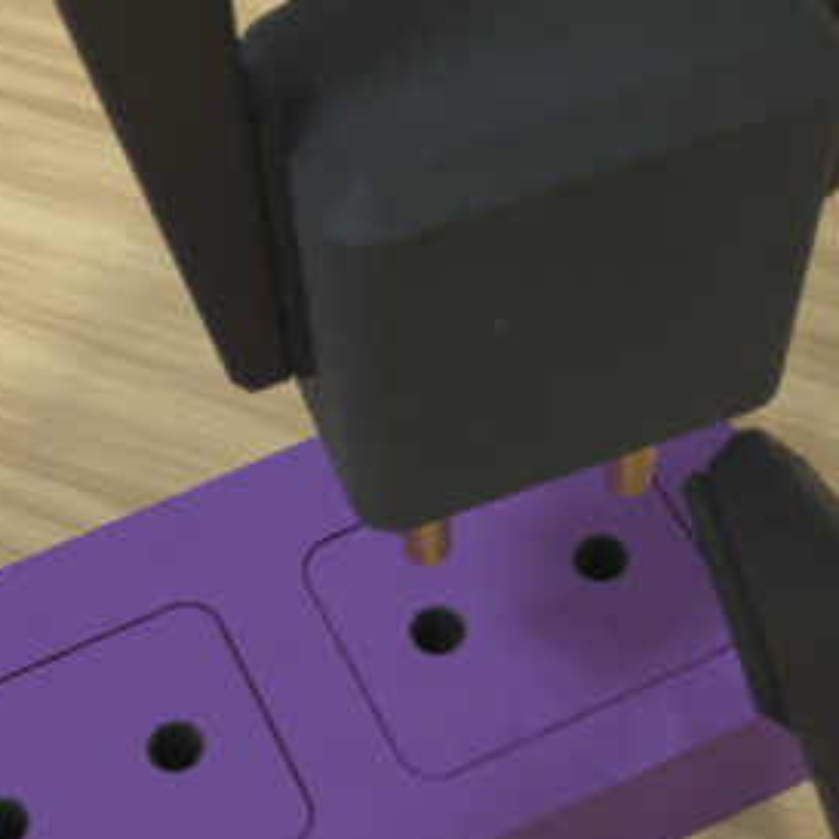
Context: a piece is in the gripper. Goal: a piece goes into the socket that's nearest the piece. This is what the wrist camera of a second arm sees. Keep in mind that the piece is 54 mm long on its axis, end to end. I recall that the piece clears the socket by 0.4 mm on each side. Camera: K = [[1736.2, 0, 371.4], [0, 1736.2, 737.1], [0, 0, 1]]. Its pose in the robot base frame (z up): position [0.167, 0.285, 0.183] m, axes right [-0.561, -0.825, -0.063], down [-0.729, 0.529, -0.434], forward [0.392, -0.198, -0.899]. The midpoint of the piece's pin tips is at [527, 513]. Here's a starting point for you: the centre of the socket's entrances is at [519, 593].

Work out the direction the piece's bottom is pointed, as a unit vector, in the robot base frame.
[0.00, 0.00, -1.00]

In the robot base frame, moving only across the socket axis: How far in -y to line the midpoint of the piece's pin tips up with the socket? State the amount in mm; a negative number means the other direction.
4.3

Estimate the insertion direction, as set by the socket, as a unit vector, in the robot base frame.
[0.00, 0.00, -1.00]

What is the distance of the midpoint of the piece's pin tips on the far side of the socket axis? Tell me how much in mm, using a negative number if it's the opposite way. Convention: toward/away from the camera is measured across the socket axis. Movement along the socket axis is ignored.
-7.7

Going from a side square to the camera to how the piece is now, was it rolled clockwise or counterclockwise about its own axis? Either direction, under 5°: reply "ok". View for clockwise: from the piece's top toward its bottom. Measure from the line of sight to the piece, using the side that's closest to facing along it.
counterclockwise

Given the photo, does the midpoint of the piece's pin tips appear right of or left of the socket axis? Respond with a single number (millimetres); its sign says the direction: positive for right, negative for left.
0.5

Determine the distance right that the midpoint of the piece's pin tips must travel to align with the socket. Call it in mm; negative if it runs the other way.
-0.5

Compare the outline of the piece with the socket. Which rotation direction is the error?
Clockwise

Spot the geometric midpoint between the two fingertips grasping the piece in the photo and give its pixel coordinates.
[534, 275]

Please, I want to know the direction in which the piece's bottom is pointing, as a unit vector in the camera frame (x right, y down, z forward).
[0.06, 0.43, 0.90]

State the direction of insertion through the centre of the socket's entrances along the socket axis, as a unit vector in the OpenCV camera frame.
[0.06, 0.43, 0.90]

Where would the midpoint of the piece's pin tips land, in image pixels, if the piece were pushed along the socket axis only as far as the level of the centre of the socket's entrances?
[522, 659]
